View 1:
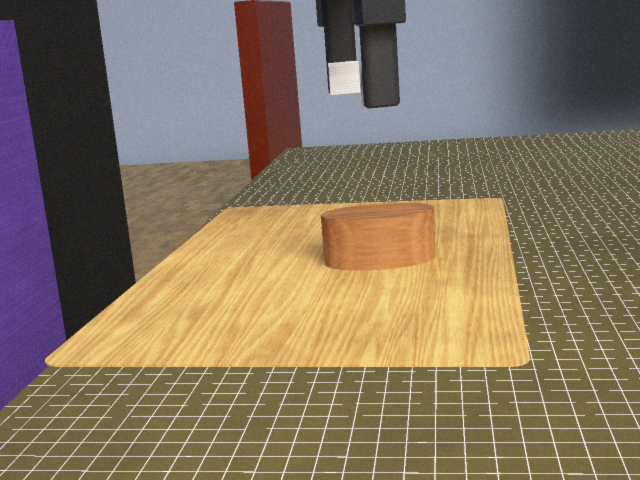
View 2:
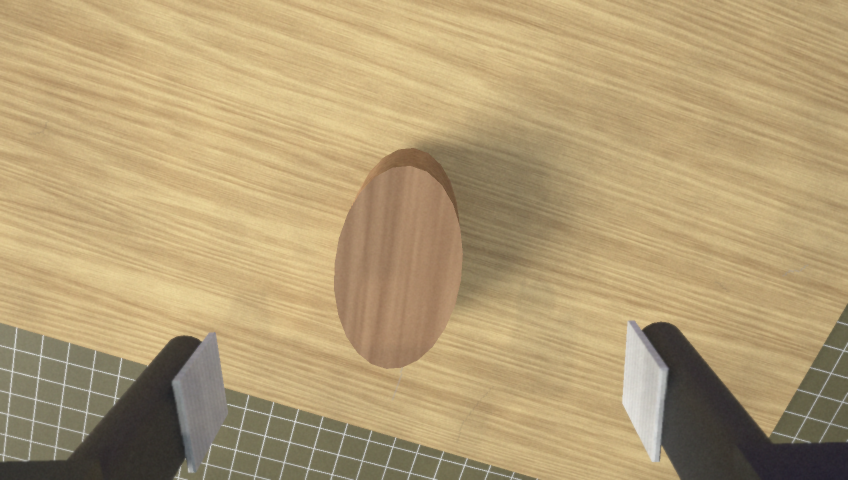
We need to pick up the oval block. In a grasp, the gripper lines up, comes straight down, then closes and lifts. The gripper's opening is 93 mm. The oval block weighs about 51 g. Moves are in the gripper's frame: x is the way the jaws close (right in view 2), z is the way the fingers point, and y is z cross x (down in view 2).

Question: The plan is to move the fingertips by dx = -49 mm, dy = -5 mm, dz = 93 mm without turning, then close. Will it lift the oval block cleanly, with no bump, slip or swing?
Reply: No

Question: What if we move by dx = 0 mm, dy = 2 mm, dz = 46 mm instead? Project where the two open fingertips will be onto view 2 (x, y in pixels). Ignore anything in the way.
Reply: (272, 300) and (581, 290)

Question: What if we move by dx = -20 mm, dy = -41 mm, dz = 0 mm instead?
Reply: (104, 205) and (540, 190)

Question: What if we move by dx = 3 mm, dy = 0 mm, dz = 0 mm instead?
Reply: (236, 372) and (638, 361)

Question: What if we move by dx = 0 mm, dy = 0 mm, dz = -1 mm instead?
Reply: (221, 374) and (625, 363)

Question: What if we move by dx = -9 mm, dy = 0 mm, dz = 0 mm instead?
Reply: (186, 374) and (586, 363)

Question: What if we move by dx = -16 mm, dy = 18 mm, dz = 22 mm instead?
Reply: (200, 391) and (538, 382)
